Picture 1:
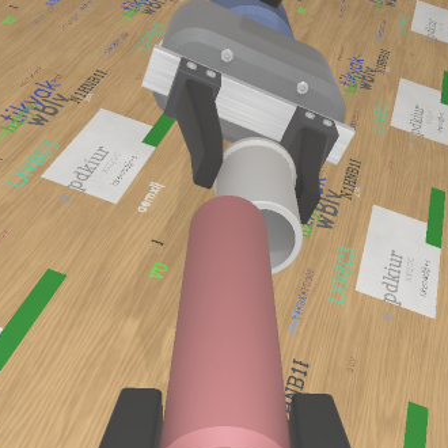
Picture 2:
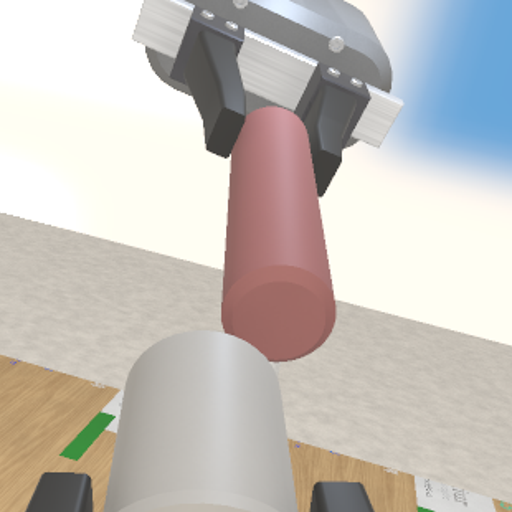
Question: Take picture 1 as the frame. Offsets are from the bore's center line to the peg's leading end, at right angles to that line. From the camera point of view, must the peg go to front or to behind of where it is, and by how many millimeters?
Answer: To behind, 12.3 mm

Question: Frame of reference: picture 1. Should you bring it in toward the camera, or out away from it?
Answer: Out away from it

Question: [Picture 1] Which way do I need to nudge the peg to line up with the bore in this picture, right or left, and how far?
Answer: Right, 8.4 mm

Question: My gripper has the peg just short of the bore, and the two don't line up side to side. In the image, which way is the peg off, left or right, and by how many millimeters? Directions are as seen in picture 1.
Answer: Left, 8.4 mm

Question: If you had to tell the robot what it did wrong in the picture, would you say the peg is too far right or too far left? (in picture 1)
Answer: I'd say it's too far left.

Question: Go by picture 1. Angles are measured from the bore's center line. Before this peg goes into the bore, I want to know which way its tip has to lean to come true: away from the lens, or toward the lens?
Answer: Toward the lens

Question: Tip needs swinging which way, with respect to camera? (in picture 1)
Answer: Toward the camera.
